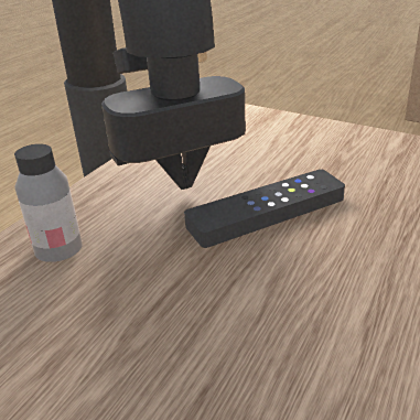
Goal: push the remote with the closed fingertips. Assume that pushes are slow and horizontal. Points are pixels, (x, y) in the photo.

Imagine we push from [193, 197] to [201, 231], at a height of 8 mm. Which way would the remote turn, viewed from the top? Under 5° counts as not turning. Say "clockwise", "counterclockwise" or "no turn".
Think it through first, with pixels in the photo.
In the photo, it goes mostly down.
The center of mass is at [268, 204].
The push's line passes left of the center of mass.
Pushing down, left of the center of mass, turns it counterclockwise.
Answer: counterclockwise
